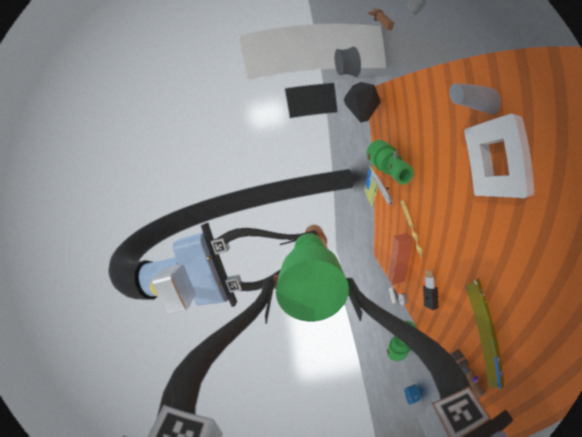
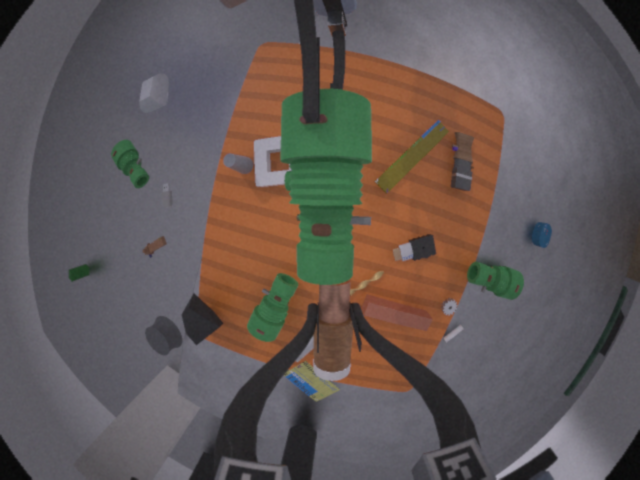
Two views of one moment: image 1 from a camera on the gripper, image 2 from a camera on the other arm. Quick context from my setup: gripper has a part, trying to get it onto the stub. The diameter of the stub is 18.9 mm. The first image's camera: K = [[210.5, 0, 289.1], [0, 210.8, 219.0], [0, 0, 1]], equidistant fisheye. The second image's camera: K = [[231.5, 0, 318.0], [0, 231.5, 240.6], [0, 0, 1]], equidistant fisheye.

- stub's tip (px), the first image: (318, 248)
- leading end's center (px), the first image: (309, 247)
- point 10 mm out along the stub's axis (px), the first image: (320, 252)
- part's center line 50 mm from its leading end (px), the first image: (310, 268)
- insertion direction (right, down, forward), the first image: [0.02, -0.18, 0.98]
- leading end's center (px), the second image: (325, 273)
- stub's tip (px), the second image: (334, 279)
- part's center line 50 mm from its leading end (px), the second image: (326, 179)
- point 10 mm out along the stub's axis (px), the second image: (335, 263)
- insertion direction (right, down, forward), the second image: [0.00, 0.98, 0.19]
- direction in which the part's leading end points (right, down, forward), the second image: [-0.01, 0.97, 0.23]
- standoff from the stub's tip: 7 mm
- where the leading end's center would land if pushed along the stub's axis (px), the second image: (324, 285)
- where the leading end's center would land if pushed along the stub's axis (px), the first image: (308, 245)
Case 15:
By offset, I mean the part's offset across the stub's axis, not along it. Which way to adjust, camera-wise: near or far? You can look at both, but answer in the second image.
Far.
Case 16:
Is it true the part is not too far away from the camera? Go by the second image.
Yes
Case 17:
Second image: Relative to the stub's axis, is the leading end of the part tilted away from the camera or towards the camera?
away
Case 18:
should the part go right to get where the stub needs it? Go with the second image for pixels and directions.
yes
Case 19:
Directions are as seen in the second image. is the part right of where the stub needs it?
no
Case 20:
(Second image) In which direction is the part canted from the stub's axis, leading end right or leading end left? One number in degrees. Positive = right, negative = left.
-0.3
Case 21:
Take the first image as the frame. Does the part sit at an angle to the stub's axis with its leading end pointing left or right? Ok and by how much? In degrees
right, 2.3°
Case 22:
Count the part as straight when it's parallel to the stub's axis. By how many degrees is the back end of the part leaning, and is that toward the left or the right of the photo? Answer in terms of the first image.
2.3°, toward the left.
